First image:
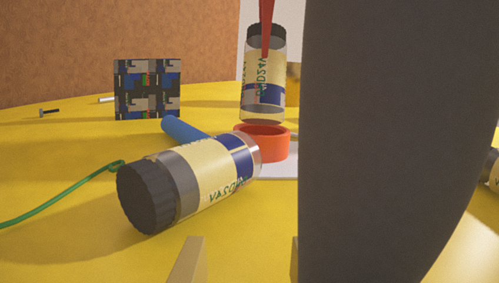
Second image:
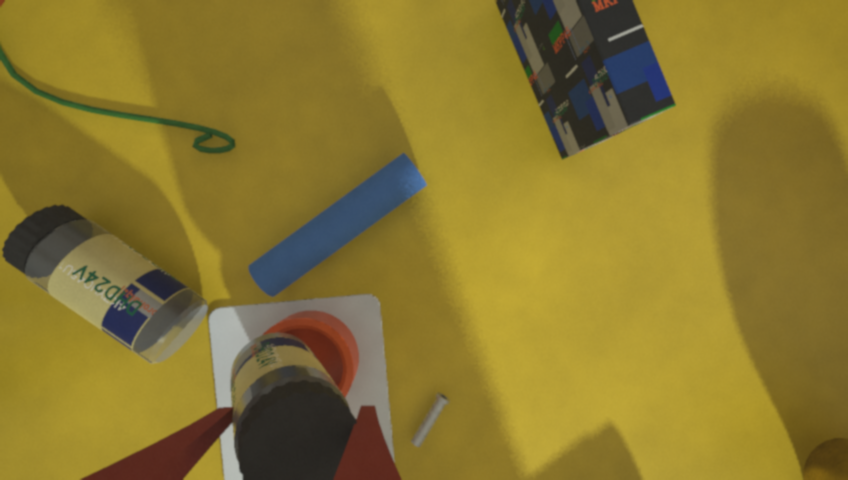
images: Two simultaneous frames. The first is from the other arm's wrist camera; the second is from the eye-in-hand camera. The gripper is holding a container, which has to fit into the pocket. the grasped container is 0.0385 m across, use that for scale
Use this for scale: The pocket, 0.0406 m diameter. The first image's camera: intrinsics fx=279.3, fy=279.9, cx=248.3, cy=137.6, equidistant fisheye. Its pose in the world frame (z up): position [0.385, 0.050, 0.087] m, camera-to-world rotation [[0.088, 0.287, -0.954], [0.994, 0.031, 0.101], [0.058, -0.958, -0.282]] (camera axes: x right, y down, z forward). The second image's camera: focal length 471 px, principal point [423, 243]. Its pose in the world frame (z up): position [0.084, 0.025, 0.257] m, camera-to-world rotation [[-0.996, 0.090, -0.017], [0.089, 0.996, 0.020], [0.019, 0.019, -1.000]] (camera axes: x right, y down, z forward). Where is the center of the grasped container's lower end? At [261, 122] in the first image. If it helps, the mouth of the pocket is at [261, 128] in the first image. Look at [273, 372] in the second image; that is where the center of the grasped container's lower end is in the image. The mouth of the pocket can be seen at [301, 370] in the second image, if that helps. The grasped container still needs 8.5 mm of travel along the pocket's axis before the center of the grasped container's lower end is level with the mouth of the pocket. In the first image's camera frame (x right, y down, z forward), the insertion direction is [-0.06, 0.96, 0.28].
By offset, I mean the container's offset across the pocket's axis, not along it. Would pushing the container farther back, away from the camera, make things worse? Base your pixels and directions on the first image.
No
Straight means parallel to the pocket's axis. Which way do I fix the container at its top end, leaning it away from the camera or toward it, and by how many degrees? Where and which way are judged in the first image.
Toward the camera, 22°
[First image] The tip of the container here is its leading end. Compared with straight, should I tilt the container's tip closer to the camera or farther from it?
Farther from the camera.
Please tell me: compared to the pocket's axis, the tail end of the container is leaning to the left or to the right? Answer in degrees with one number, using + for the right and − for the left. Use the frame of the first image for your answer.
-1
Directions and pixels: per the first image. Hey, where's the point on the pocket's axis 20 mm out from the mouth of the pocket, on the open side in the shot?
[263, 106]
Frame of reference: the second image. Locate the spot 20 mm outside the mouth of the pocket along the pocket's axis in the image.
[290, 382]
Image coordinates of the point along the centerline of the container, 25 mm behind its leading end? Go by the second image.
[279, 388]
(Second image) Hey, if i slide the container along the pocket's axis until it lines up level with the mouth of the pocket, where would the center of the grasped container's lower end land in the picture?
[279, 367]
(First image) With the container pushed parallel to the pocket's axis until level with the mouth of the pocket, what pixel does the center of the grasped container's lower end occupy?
[260, 131]
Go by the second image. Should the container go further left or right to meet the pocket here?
right
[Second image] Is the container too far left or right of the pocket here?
left
